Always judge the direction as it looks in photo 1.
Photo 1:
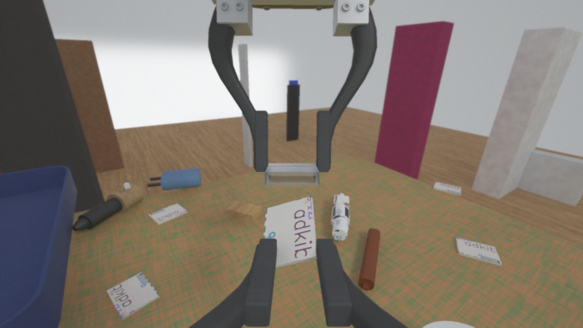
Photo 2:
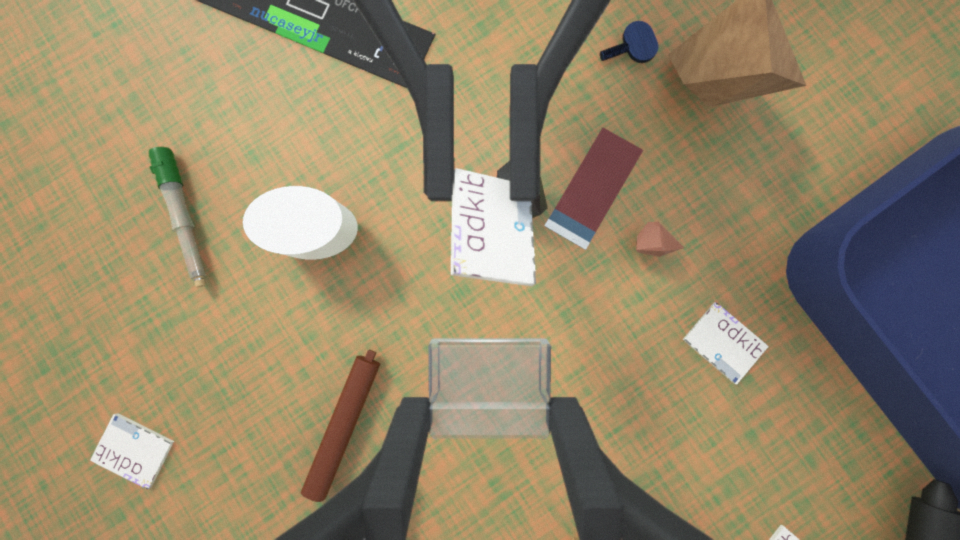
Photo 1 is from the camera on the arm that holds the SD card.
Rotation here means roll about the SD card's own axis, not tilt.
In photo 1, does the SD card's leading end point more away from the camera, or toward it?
Away
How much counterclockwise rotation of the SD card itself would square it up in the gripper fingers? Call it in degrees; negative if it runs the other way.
-22
